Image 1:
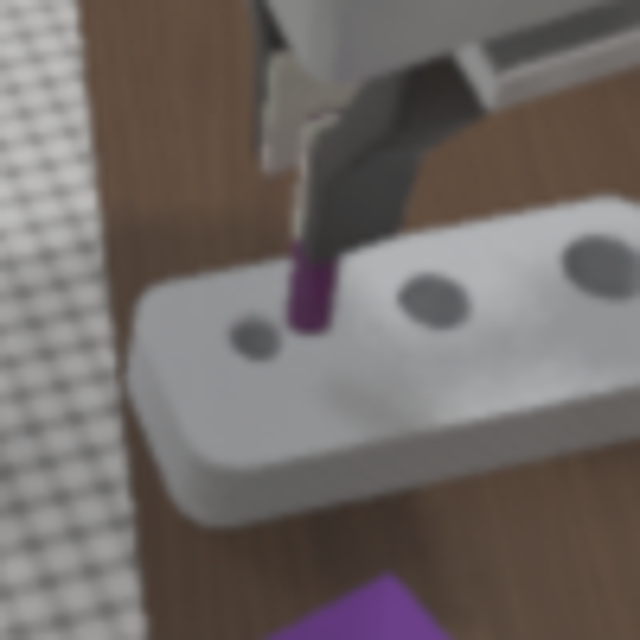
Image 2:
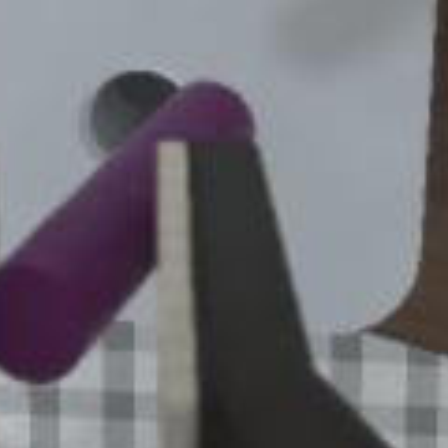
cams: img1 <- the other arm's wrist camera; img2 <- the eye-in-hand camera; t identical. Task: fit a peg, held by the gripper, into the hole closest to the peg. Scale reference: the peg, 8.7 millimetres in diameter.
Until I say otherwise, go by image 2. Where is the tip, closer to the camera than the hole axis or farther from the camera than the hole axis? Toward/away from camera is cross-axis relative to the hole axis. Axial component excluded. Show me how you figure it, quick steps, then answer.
Image 2: tip at (209, 126), hole at (140, 123)
Image 1: tip at (308, 322), hole at (258, 336)
Let g be the gap along the axis, d the offset away from image 2's camera, and s the offset to the right in image 2
s ≈ 6.4 mm
In image 2 it looks -1.5 mm out along the axis: 0.37 g + 0.93 d - 0.05 s = -1.5
In image 1 it looks 4.7 mm out along the axis: 0.65 g - 0.29 d - 0.7 s = 4.7
Solving: g = 11.5 mm, d = -5.8 mm
Answer: closer
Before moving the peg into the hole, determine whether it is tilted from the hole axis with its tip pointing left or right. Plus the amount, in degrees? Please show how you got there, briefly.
Tip at (209, 126)
30 mm back along its center line: (88, 259)
If it were straight, that would be at (183, 272)
The difference has a component of 95.8 px left
At about 13.41 px/mm, that's 95.8 / 13.41 = 7.1 mm
Its back end leans asin(7.1 / 30) = 14° that way, so its tip points right
Answer: right, 14 degrees
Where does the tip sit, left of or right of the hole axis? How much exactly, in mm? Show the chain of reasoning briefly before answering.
Tip at (209, 126), hole at (140, 123)
Gap along the axis ≈ 11.6 mm
Pushed straight in, it lands at (216, 83)
Its miss has a component of 65.8 px right
Scale that way ≈ 10.22 px/mm
Offset = 65.8 / 10.22 = 6.4 mm
Answer: right, 6.4 mm
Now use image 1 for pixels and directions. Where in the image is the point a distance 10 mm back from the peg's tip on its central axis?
(314, 277)
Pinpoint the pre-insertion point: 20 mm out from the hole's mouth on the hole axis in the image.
(277, 266)
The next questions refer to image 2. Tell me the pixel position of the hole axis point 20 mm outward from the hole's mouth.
(116, 206)
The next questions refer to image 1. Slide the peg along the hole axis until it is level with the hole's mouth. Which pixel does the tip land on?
(295, 361)
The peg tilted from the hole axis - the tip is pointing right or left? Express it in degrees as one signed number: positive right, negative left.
8
